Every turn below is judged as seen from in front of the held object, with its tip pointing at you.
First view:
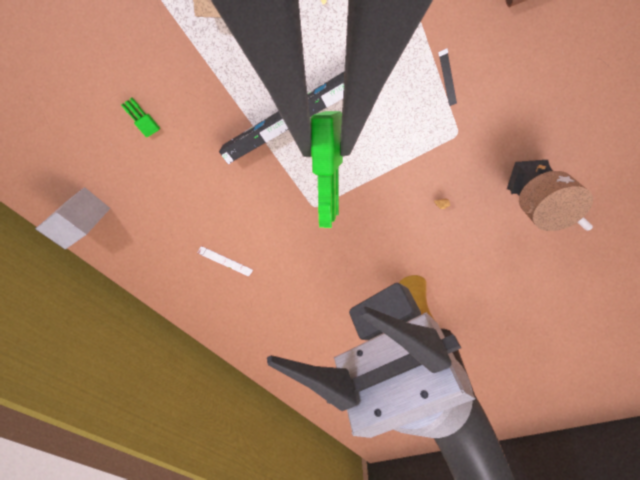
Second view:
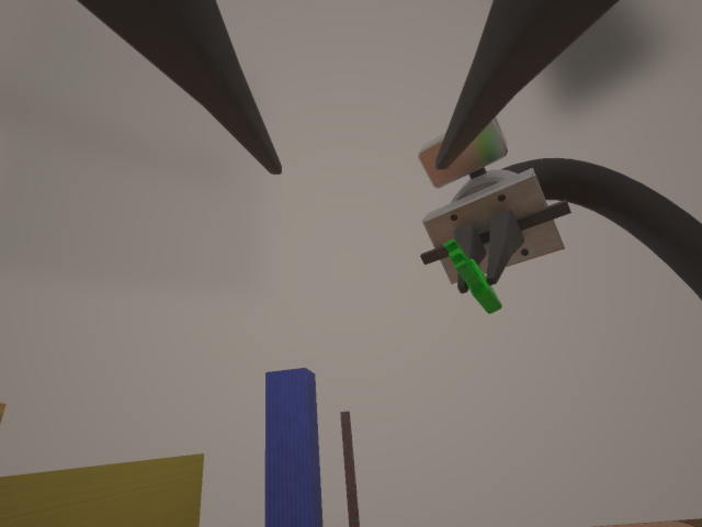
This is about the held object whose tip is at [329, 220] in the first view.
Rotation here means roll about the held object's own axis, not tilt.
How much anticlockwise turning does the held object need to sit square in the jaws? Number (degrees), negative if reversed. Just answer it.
-13
